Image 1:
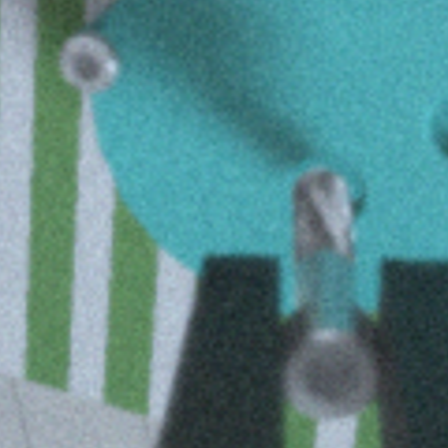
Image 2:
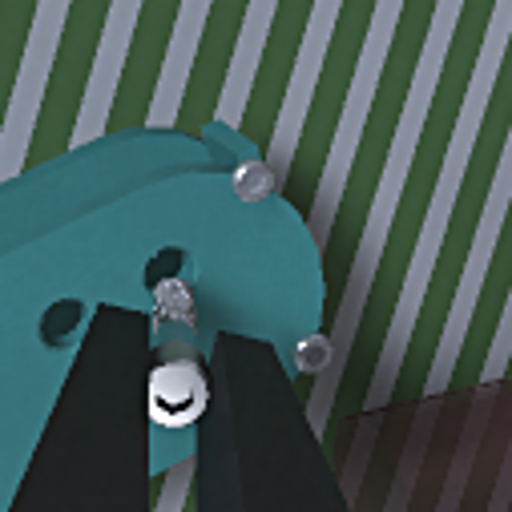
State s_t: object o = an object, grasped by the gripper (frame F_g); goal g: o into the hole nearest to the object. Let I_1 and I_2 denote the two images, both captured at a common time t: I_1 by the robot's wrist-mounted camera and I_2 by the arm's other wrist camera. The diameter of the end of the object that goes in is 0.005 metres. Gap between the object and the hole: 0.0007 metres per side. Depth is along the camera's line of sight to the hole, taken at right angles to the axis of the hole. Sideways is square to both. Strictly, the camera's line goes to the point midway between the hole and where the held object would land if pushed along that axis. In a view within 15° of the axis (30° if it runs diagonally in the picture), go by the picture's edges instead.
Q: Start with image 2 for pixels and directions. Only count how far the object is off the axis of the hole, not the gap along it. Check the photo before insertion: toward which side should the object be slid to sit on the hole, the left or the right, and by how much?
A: The right, 1.6 mm
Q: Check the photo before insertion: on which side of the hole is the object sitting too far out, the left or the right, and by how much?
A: The left, 1.6 mm
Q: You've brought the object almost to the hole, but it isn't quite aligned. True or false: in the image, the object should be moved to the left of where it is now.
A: False
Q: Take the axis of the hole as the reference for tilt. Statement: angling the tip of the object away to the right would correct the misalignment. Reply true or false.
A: false
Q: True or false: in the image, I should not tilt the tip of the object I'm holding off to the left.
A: False
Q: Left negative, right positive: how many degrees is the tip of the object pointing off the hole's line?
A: 14°
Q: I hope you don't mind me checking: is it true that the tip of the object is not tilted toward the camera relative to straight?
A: Yes
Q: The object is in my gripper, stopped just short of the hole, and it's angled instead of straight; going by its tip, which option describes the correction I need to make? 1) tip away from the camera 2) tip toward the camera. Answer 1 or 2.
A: 2
